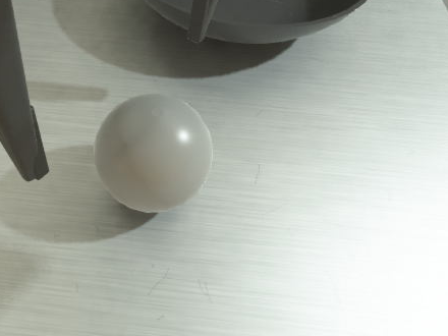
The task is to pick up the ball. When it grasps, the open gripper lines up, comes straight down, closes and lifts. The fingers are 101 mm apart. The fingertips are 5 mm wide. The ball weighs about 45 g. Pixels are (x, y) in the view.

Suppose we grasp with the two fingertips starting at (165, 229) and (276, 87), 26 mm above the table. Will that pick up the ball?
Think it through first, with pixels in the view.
Way in: clear.
The fingers overlap it by 11 mm from their tips.
They only catch its edge, so the first finger pushes it aside.
Answer: No.
